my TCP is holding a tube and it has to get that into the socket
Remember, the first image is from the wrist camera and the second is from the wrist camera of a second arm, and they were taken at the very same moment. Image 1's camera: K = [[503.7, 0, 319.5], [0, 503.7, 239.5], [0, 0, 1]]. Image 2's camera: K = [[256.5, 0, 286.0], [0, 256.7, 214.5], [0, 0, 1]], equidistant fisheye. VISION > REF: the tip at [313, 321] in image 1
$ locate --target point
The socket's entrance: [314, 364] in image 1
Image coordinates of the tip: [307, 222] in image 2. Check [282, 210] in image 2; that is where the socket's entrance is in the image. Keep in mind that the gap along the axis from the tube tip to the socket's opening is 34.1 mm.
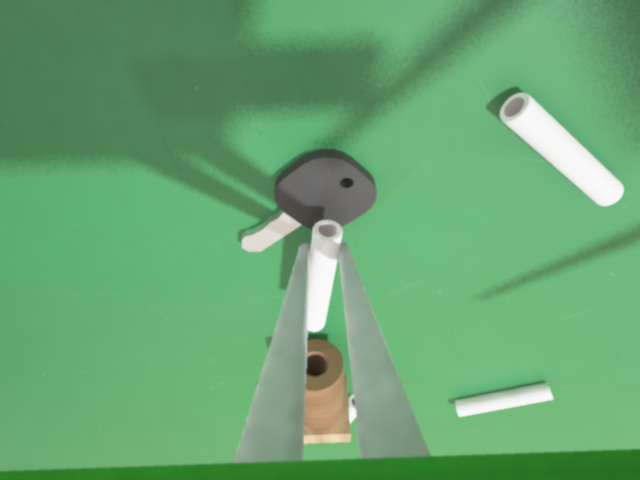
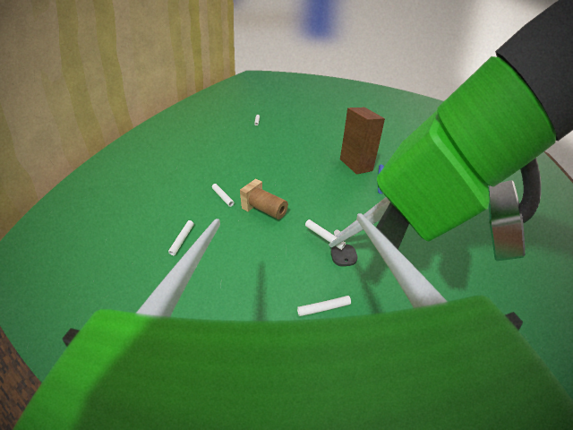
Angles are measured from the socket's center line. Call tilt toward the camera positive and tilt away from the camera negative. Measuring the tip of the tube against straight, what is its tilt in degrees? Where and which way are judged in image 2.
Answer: -4°
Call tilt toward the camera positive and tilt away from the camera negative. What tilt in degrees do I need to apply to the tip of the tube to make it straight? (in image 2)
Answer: +4°
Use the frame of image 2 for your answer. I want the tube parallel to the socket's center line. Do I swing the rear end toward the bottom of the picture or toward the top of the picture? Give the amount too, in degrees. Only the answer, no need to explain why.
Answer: Up, 6 degrees
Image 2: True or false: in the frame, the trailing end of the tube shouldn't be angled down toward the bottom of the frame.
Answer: True
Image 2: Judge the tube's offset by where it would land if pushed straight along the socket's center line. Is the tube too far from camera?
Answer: No
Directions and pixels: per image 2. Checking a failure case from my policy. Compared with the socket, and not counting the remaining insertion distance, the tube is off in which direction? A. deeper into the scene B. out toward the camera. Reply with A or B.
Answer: B
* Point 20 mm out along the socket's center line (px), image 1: [312, 339]
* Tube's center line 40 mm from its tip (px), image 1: [325, 246]
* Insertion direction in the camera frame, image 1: [0.03, 0.64, 0.77]
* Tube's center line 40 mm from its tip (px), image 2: [337, 242]
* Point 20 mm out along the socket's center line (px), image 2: [297, 217]
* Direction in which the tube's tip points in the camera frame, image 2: [-0.73, -0.49, 0.48]
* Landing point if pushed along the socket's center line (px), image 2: [282, 210]
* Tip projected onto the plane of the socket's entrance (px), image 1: [316, 365]
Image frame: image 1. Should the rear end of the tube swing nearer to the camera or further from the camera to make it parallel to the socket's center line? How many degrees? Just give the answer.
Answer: Nearer, 1 degree
